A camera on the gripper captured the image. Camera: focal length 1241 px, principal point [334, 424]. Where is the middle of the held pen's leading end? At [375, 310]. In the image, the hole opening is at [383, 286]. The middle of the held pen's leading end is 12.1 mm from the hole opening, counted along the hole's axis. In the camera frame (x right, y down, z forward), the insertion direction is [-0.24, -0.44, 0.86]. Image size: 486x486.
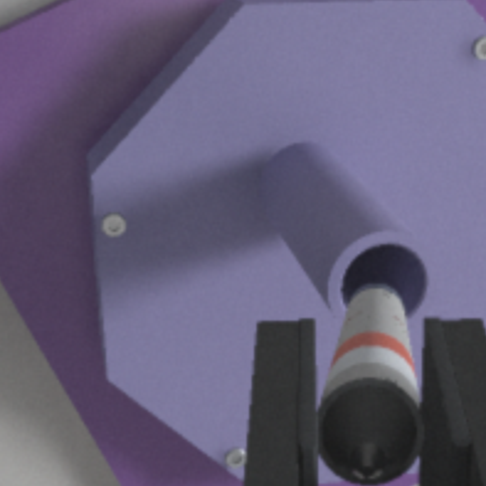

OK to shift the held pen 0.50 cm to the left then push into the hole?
No. That move goes the wrong way. Tilt the held pen's tail end 16 deg to the right and 16 deg toward the bottom of the picture, pivoting on its leading end. Move the held pen 0.50 cm to the right. Then slide it straight in.
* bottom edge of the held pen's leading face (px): [375, 333]
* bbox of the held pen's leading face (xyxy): [353, 288, 398, 333]
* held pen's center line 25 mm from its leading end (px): [374, 325]
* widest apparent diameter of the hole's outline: 87 px
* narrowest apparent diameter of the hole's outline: 78 px
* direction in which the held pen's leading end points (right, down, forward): [0.04, -0.19, 0.98]
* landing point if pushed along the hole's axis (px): [358, 287]
